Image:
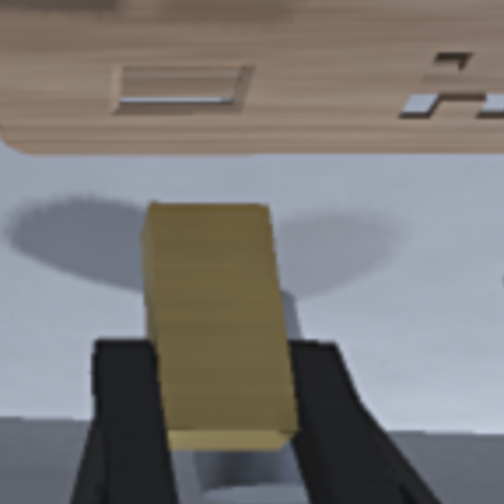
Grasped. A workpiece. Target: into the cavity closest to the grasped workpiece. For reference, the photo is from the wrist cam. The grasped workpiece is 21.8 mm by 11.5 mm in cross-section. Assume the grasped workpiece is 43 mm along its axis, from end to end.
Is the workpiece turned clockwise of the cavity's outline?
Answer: Yes.

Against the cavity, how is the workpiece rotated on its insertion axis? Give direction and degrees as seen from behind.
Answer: Clockwise 5°

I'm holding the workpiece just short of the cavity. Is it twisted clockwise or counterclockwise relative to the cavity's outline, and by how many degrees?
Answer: Clockwise, 5 degrees.

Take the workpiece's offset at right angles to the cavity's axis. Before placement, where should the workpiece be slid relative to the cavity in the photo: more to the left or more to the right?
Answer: It should be slid more to the left.

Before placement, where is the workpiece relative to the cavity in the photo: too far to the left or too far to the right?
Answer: It's too far to the right.

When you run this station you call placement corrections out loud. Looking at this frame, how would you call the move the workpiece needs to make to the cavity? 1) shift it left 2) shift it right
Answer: 1

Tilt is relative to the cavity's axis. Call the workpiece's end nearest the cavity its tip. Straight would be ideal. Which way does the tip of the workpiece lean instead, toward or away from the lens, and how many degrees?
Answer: Away from the lens, 4°

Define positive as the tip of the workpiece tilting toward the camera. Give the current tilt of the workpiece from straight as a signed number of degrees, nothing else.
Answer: -4

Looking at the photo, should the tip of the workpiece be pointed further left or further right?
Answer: It should be pointed further right.

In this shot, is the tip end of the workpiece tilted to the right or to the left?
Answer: It's tilted to the left.

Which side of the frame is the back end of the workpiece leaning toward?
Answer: Right
